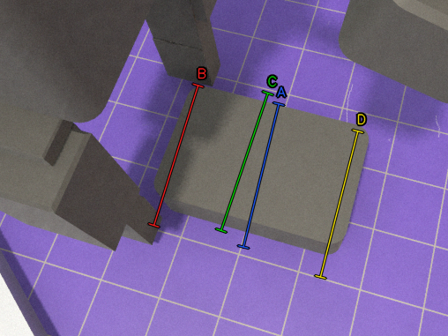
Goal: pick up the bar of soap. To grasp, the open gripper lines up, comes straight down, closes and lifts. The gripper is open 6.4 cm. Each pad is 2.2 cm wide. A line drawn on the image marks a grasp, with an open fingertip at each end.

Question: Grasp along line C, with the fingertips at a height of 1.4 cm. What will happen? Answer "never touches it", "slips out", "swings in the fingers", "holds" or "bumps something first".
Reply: holds
